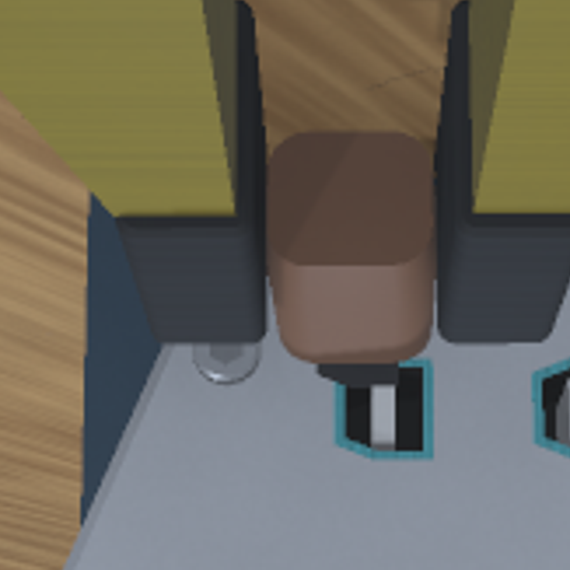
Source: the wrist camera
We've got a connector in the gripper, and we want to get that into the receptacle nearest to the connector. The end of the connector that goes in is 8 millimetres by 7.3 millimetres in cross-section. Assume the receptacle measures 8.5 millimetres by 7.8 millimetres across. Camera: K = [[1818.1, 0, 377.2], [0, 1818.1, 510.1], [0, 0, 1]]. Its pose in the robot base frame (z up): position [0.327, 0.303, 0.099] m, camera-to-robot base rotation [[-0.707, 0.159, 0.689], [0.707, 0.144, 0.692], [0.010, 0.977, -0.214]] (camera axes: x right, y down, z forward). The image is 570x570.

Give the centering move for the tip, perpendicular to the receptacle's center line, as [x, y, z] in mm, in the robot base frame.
[-1.9, 2.0, 1.6]

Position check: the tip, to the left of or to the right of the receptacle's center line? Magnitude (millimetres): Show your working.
Tip at (357, 346), receptacle at (383, 409)
Gap along the axis ≈ 15.6 mm
Pushed straight in, it lands at (356, 393)
Its miss has a component of 28.6 px to the left
Scale that way ≈ 10.08 px/mm
Offset = 28.6 / 10.08 = 2.8 mm
Answer: Left, 2.8 mm

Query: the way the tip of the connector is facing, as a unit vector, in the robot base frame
[0.70, 0.71, 0.01]

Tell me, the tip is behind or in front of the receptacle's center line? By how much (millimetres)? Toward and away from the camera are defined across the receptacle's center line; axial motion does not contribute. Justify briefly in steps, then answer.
Tip at (357, 346), receptacle at (383, 409)
Gap along the axis ≈ 15.6 mm
Pushed straight in, it lands at (356, 393)
Its miss has a component of 13.9 px away from the viewer
Scale that way ≈ 9.72 px/mm
Offset = 13.9 / 9.72 = 1.4 mm
Answer: Behind, 1.4 mm
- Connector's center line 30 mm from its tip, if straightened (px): (361, 224)
